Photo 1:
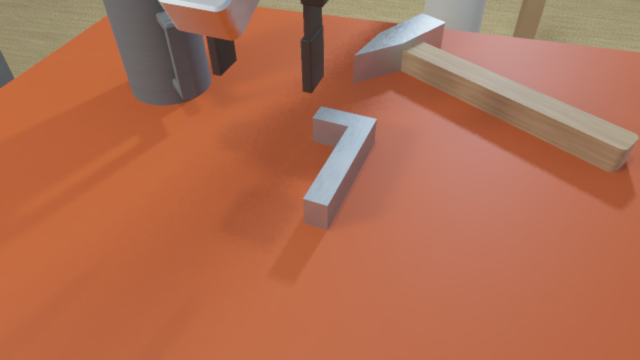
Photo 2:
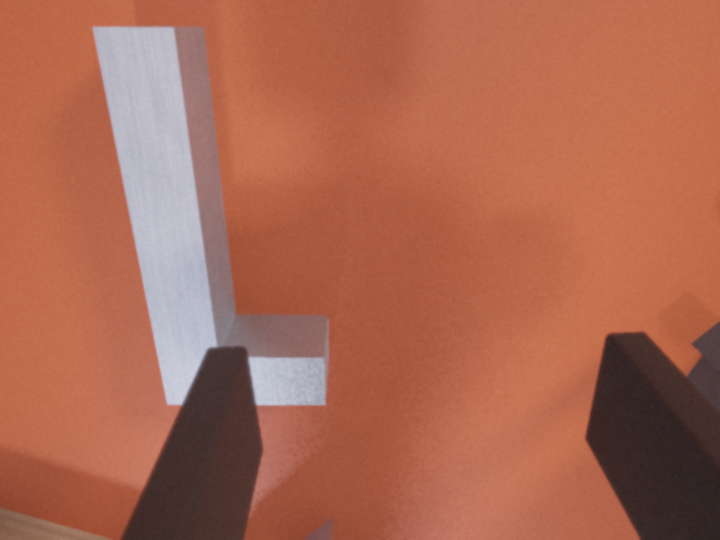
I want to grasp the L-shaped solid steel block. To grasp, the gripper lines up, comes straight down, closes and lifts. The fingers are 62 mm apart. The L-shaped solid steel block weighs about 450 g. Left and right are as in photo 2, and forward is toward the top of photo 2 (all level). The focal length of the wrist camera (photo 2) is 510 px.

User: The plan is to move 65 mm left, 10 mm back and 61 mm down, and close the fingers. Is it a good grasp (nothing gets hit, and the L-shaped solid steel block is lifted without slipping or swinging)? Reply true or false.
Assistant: true
